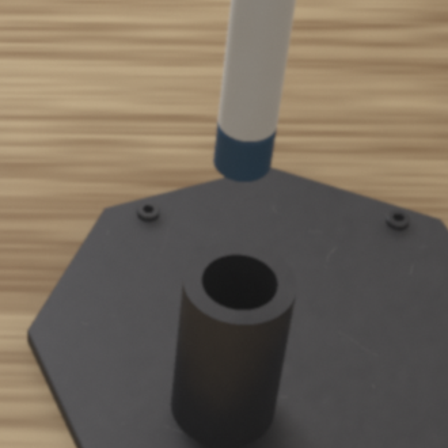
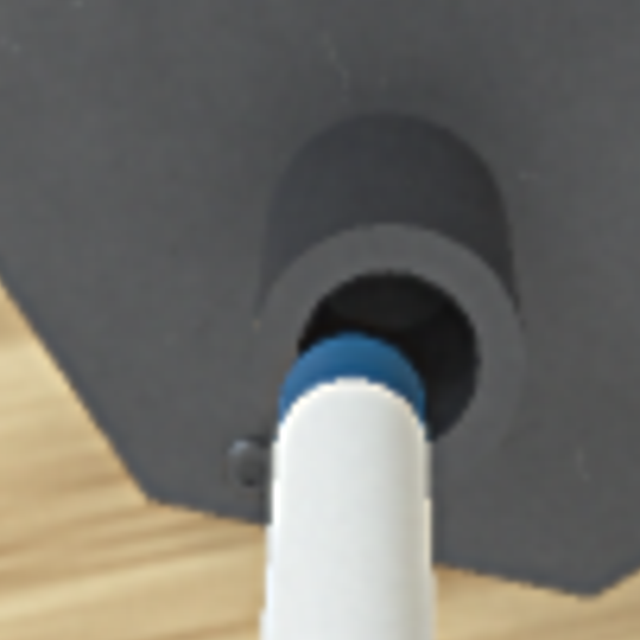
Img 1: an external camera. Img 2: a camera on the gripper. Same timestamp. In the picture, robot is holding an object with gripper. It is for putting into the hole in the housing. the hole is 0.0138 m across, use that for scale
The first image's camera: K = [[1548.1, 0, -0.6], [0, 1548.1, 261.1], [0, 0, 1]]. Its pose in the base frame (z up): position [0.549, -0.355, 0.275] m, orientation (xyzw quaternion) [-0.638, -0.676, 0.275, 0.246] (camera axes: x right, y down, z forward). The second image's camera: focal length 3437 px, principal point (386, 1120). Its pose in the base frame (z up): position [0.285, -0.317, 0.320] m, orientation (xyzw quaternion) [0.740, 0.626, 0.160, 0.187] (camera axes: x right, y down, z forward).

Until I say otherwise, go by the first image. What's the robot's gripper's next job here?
Shift the object 2.4 mm right and 4.3 mm towards the camera. Then slide it straight in.
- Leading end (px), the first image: (241, 166)
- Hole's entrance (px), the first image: (239, 282)
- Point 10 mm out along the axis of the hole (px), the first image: (245, 243)
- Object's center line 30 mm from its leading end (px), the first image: (259, 29)
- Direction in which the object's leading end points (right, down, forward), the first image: [0.02, 0.67, 0.74]
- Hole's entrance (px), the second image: (388, 363)
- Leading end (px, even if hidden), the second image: (352, 404)
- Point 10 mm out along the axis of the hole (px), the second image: (388, 402)
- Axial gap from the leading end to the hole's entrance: 24.4 mm
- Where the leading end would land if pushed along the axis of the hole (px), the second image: (354, 306)
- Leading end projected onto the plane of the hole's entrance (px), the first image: (229, 263)
